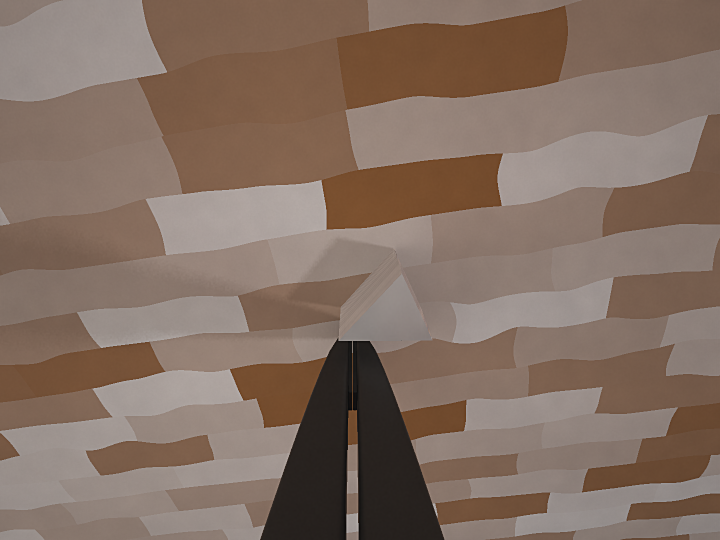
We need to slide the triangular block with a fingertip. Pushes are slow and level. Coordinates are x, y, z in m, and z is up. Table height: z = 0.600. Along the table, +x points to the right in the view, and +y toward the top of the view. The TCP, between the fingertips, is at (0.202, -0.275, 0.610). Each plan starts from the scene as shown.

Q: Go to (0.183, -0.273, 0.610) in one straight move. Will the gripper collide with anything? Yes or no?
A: No

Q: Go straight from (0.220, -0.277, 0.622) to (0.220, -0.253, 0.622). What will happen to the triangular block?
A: It slides along with almost no turn.

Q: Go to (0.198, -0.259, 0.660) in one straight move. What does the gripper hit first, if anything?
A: Nothing

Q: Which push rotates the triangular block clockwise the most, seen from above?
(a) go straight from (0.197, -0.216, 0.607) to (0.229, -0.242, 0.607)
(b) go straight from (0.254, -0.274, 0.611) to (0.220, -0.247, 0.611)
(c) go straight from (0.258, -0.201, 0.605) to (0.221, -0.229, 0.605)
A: (a)

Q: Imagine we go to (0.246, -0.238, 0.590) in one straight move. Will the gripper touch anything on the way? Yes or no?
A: Yes

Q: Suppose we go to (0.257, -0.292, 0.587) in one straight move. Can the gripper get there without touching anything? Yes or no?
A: No

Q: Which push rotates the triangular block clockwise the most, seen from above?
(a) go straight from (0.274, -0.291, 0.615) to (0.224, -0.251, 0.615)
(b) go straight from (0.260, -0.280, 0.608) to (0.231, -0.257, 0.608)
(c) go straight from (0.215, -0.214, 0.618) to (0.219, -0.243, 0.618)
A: (c)

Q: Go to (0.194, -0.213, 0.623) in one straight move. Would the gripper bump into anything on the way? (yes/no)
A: yes
